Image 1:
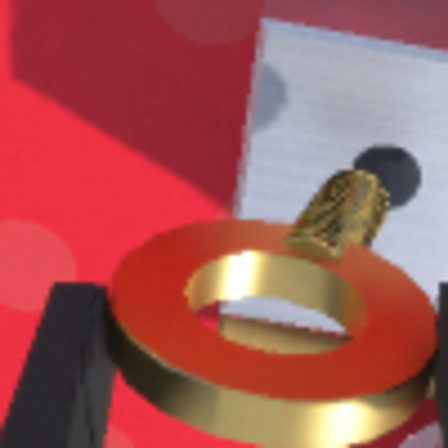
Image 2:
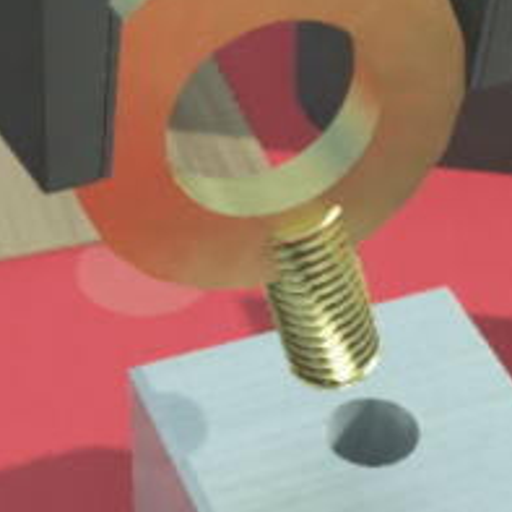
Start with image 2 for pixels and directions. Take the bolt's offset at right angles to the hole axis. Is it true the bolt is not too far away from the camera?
Yes
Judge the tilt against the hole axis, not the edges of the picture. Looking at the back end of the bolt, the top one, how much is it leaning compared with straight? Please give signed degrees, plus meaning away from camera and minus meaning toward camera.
-5°
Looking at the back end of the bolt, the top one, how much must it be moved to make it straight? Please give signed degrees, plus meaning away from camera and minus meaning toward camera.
+5°
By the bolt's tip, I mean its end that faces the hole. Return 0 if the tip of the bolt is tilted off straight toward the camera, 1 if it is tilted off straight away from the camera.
1
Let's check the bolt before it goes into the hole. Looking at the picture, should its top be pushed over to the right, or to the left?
Right
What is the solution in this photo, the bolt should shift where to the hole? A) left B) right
B
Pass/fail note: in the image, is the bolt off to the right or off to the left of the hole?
Off to the left
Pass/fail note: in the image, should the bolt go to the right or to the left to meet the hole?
To the right
